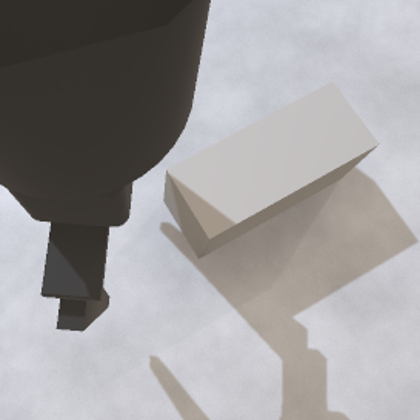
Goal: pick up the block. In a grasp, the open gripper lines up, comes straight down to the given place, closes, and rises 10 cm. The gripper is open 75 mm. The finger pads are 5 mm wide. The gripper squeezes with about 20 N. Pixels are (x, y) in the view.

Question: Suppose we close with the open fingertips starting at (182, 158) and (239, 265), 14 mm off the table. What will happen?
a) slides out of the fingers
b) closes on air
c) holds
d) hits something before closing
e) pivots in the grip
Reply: c
